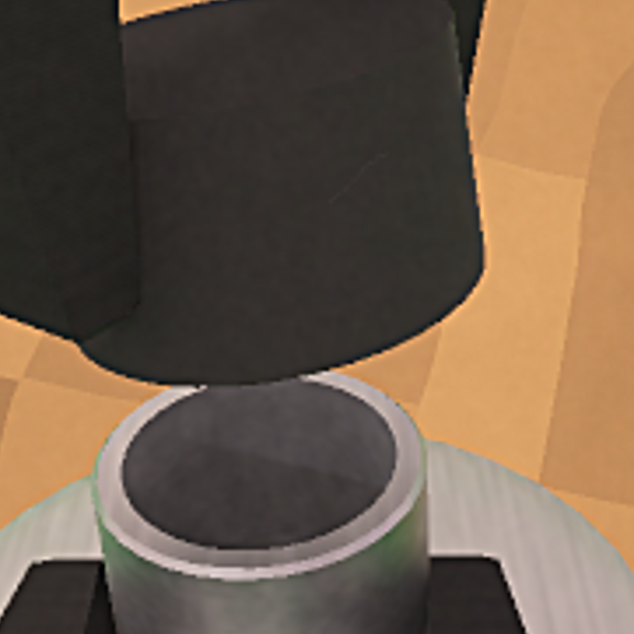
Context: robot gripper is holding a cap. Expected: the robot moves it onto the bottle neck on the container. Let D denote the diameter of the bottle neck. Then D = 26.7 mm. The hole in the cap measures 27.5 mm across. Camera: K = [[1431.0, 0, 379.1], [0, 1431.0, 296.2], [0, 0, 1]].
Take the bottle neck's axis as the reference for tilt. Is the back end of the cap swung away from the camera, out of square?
Yes

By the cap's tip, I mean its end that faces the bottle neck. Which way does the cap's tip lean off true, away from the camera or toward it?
Toward

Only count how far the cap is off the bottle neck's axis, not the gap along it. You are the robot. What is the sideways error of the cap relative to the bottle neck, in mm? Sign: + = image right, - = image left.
+2.7 mm

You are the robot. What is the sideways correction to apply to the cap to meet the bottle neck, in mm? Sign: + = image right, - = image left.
-2.7 mm

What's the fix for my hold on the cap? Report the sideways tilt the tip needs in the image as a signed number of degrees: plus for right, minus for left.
-6°

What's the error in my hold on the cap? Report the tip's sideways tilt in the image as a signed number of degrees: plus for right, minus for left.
6°

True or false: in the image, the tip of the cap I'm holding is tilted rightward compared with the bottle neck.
True
